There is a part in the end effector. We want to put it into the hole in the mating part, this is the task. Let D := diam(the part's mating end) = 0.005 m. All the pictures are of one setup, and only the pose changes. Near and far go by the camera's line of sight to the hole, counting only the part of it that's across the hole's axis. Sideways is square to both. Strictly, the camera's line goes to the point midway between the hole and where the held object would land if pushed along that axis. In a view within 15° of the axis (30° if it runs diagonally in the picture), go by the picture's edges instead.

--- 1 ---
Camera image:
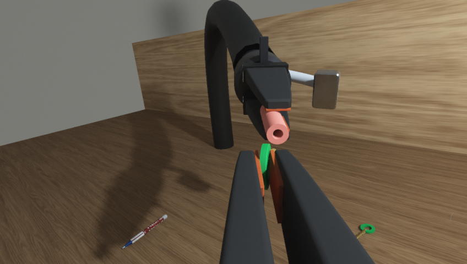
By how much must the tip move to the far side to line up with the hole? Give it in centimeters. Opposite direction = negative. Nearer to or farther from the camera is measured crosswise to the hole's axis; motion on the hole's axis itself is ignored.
-0.43
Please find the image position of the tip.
(273, 152)

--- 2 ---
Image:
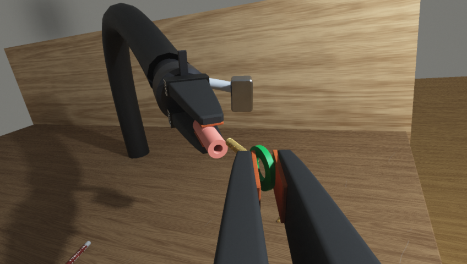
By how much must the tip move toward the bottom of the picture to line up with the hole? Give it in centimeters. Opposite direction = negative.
1.67
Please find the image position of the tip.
(229, 141)

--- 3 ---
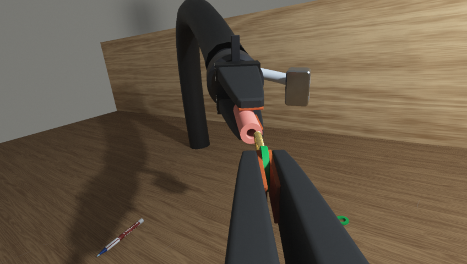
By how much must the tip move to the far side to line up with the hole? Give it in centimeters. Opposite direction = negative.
0.28
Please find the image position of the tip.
(257, 134)

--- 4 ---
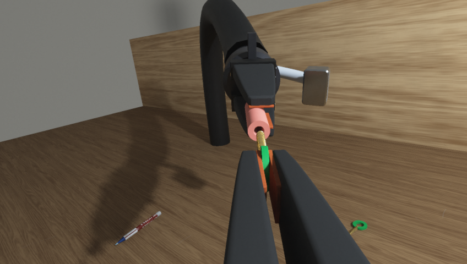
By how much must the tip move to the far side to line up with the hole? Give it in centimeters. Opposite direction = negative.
0.24
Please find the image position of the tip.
(260, 134)

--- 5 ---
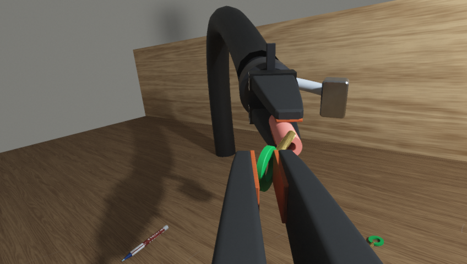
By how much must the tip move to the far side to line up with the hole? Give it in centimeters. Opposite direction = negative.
0.80
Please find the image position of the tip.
(291, 133)

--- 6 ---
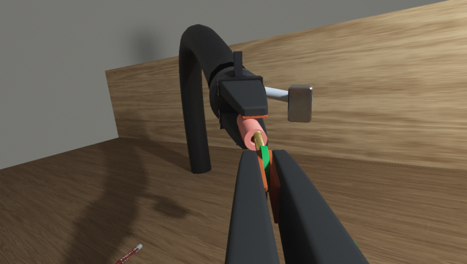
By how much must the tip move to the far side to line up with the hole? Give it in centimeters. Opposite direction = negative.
0.46
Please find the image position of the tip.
(257, 134)

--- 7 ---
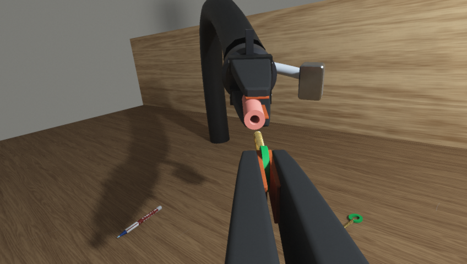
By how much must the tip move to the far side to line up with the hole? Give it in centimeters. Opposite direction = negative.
0.00
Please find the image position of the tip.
(257, 134)

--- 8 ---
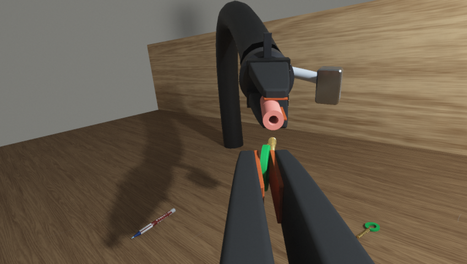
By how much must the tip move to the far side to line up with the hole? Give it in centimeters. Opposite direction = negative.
-0.29
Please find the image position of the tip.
(272, 141)
